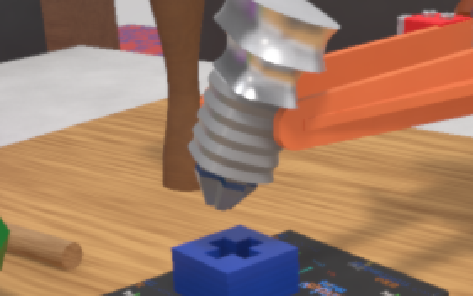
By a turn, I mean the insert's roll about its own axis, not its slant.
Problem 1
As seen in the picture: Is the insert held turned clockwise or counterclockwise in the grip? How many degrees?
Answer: Clockwise, 21.7 degrees
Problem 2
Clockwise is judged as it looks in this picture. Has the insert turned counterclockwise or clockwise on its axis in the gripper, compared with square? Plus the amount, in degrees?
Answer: Clockwise, 21.7 degrees
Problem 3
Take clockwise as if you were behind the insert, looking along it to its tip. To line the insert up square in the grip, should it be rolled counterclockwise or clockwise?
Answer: Counterclockwise
